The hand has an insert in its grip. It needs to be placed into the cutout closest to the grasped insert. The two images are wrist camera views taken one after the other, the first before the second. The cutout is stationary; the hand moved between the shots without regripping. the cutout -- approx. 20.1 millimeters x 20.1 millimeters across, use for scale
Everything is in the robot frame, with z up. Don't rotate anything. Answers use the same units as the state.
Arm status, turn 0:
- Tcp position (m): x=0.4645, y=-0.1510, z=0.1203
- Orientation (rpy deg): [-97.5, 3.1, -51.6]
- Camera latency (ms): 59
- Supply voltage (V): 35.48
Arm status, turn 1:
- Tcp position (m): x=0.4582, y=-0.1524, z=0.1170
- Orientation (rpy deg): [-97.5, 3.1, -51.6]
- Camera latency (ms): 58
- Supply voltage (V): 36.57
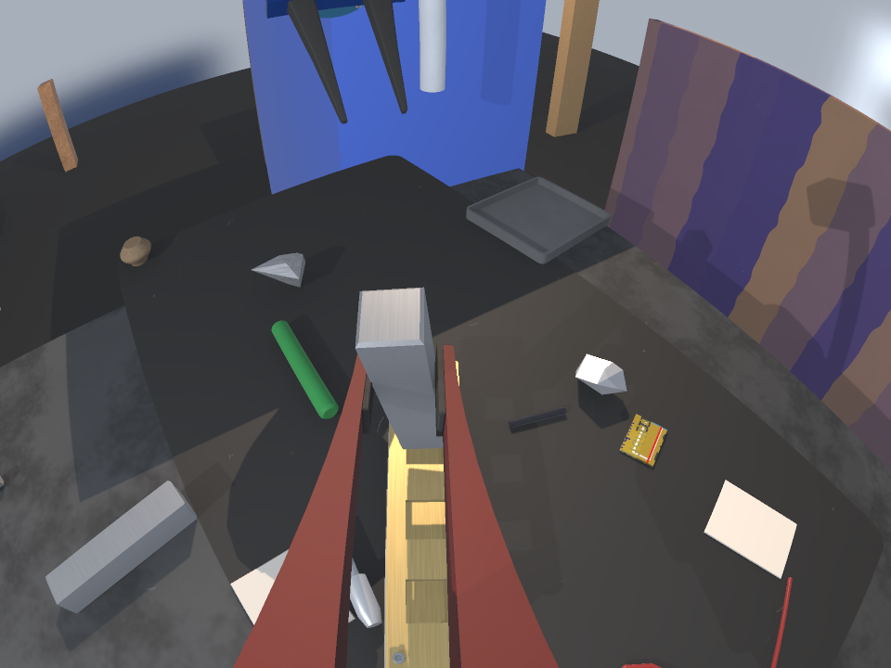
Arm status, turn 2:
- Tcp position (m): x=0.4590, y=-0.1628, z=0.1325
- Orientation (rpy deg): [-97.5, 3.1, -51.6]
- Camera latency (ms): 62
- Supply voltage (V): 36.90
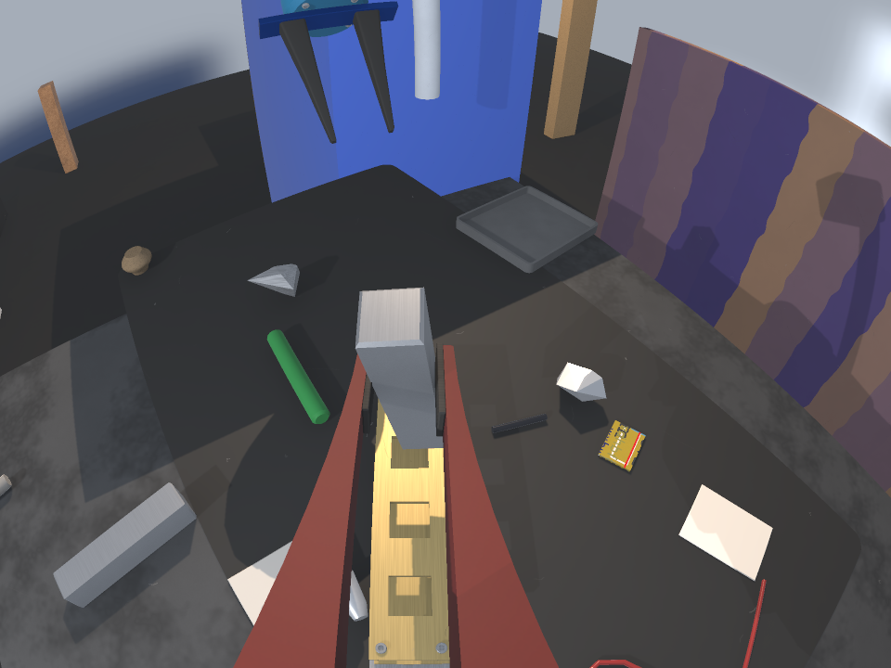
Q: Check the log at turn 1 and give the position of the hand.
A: x=0.4582, y=-0.1524, z=0.1170

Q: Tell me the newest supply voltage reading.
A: 36.90 V
